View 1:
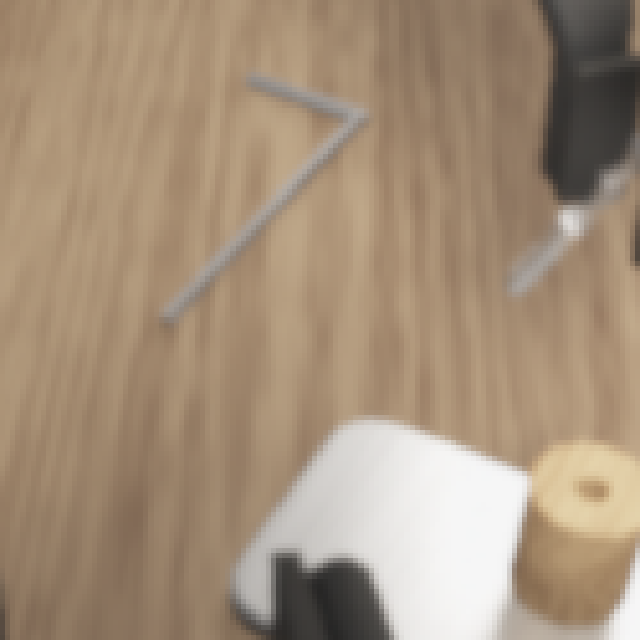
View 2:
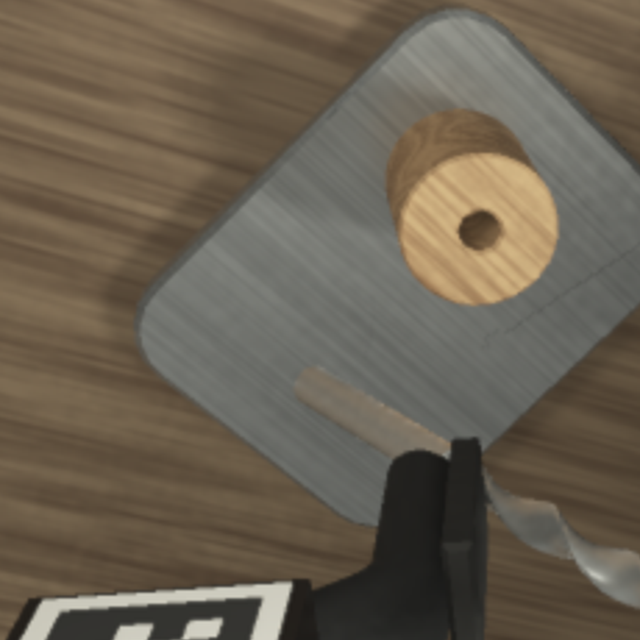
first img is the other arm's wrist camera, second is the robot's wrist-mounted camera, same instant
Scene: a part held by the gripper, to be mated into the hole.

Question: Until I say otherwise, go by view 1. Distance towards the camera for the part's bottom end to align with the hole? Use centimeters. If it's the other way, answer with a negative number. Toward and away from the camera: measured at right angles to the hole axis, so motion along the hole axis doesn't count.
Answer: +1.29

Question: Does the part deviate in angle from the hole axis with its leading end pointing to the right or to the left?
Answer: left

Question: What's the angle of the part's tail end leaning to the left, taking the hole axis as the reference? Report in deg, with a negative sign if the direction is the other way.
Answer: -16

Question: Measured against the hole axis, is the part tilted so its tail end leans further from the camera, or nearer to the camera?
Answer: nearer
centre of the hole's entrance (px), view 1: x=593, y=487
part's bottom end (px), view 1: x=515, y=283
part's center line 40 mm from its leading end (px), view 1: x=629, y=165
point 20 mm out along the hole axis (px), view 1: x=621, y=385
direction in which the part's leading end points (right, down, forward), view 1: [-0.13, 0.26, 0.96]
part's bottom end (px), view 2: x=309, y=383
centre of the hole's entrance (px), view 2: x=479, y=231
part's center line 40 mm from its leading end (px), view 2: x=580, y=548
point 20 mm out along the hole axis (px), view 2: x=506, y=294
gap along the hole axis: 2.31 cm
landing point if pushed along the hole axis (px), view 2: x=303, y=299
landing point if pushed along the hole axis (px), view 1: x=491, y=401

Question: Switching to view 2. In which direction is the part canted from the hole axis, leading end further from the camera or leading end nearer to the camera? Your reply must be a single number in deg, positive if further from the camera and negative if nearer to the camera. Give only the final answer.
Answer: -7

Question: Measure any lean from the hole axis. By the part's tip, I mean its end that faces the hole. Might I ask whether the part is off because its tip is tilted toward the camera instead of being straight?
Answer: Yes
